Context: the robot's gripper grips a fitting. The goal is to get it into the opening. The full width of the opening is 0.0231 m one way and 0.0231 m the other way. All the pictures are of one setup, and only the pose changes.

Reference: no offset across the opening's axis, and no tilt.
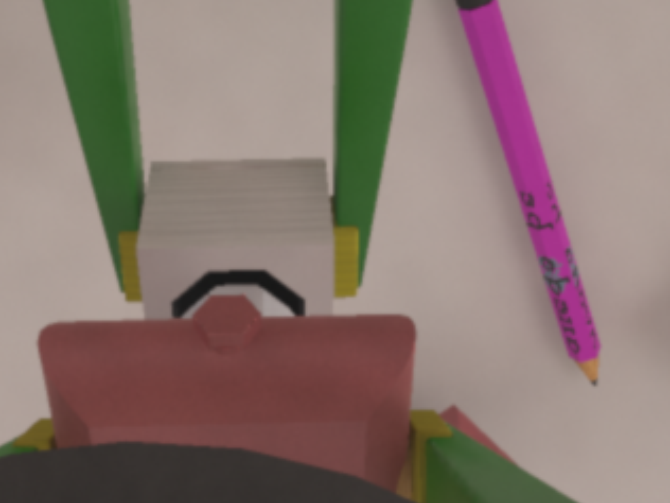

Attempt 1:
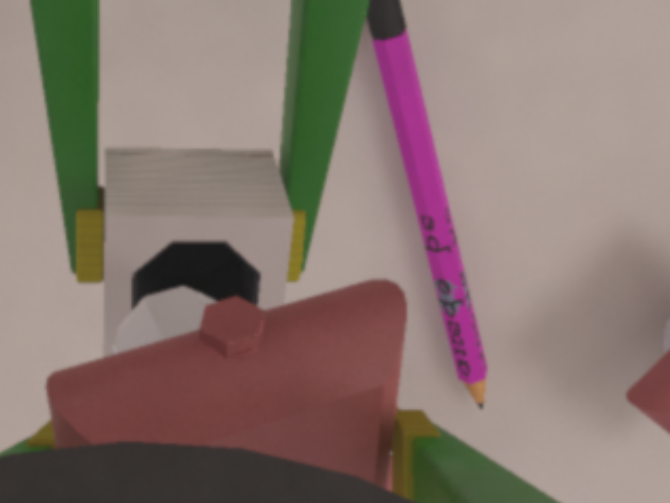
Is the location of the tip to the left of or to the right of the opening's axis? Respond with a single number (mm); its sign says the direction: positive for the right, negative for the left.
-6
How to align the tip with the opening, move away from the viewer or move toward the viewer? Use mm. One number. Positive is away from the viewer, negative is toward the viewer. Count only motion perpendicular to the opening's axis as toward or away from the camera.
1
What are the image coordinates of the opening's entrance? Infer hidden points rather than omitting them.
[195, 295]
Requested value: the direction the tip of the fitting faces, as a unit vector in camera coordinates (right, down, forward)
[-0.41, -0.54, 0.74]
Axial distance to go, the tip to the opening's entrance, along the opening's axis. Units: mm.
11 mm
